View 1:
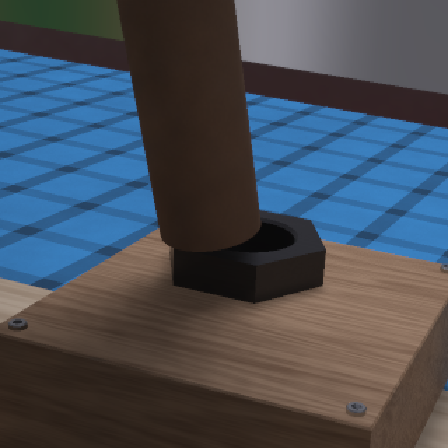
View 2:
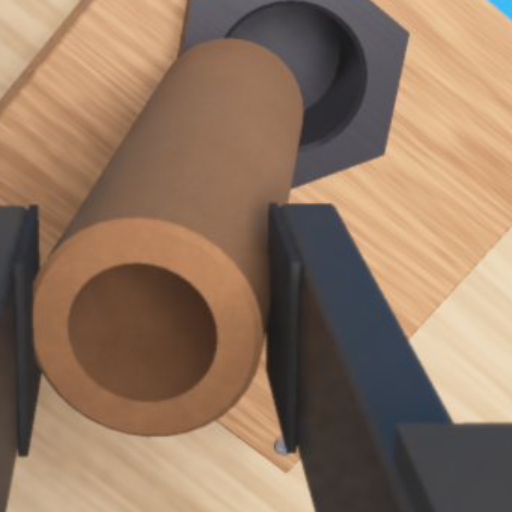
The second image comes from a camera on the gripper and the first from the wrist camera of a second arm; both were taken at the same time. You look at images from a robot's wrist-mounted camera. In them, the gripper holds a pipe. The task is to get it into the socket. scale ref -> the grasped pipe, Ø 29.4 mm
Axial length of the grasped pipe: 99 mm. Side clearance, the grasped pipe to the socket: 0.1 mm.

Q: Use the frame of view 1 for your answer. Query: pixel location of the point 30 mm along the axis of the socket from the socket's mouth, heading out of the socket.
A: (251, 135)

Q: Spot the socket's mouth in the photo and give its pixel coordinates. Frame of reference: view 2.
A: (289, 77)

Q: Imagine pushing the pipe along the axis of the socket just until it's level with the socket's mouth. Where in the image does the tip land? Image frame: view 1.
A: (210, 241)

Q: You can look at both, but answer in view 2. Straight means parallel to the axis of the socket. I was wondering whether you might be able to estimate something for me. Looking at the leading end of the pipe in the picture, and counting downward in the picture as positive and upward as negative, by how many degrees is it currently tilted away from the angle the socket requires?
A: -3.3°

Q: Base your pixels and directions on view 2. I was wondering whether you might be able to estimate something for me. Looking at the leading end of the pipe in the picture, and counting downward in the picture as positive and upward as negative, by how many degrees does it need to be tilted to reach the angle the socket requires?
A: +3.3°

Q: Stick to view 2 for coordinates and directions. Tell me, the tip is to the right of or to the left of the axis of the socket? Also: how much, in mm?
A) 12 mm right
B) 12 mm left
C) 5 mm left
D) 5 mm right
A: B

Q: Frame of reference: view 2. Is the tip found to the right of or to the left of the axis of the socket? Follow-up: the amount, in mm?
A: left, 12 mm

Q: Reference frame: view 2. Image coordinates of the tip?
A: (229, 110)

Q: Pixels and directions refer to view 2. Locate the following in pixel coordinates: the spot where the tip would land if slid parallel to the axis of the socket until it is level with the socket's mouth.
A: (227, 105)

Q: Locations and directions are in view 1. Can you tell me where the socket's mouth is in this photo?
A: (246, 233)

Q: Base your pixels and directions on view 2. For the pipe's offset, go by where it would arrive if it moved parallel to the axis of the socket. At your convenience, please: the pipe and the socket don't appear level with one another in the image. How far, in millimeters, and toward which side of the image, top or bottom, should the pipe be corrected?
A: Toward the top, 6 mm

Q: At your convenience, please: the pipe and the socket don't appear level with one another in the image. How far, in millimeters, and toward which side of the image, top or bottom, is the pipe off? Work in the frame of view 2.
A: Toward the bottom, 6 mm

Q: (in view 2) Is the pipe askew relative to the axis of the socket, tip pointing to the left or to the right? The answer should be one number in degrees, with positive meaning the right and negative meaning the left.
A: 10.7

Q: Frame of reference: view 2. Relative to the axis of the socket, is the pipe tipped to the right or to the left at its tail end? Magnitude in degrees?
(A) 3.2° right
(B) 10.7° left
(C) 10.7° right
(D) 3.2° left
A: B

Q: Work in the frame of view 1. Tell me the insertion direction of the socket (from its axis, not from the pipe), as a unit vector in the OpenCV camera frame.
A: [-0.08, 0.89, 0.44]

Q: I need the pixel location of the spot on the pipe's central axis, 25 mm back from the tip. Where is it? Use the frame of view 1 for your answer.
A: (198, 146)

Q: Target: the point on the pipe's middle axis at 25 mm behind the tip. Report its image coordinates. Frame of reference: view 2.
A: (214, 148)

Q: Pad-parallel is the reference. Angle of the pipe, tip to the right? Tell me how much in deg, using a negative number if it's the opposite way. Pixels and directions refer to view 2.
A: 10.7

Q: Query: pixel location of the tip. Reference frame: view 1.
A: (210, 228)

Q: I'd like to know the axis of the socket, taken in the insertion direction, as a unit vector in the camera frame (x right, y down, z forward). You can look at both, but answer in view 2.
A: [-0.02, -0.21, 0.98]

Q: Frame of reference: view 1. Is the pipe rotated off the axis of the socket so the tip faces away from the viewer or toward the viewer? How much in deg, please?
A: away, 6.2°

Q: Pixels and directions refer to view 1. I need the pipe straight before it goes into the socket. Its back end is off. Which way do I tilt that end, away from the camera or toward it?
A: Away from the camera.
